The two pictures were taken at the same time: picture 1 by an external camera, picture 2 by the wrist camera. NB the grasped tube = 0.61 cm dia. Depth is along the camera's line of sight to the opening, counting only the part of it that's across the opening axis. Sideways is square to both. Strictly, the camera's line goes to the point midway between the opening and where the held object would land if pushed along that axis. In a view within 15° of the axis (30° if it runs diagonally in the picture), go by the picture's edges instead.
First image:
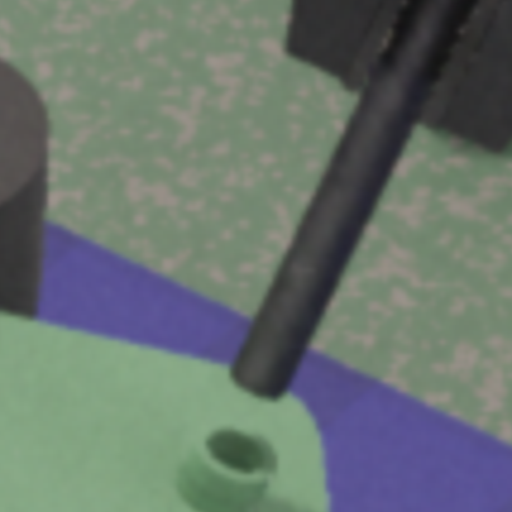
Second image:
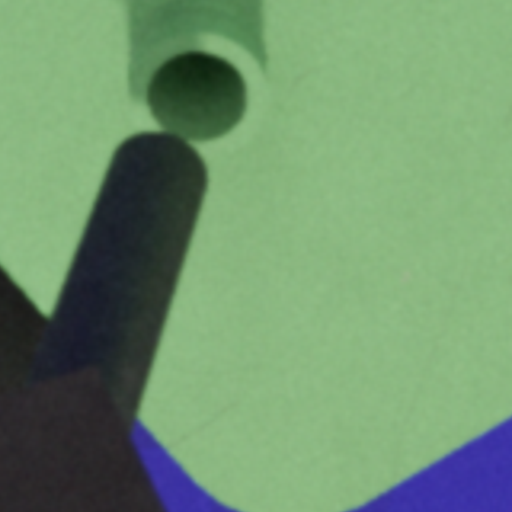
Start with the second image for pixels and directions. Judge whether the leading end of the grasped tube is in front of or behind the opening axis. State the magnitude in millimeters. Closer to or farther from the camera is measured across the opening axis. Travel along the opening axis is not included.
1.9 mm behind
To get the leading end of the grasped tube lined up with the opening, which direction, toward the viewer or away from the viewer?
toward
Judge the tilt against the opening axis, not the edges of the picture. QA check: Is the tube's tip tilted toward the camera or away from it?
The tip is tilted 3.7° toward the camera.
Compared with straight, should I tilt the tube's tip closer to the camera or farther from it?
Farther from the camera.
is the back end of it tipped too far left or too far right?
left
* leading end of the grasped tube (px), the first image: [257, 382]
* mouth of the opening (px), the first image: [236, 450]
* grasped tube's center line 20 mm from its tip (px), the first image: [338, 214]
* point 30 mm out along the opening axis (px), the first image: [347, 225]
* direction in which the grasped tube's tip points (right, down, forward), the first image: [-0.32, 0.77, 0.56]
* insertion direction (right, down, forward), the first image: [-0.27, 0.66, 0.70]
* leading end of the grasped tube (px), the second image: [158, 174]
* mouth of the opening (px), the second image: [197, 96]
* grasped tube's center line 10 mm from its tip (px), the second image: [126, 268]
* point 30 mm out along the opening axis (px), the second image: [197, 367]
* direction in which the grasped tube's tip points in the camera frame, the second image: [0.25, -0.41, 0.88]
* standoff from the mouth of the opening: 6.6 mm
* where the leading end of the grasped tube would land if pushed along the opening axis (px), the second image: [160, 123]
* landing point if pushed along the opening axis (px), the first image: [233, 430]
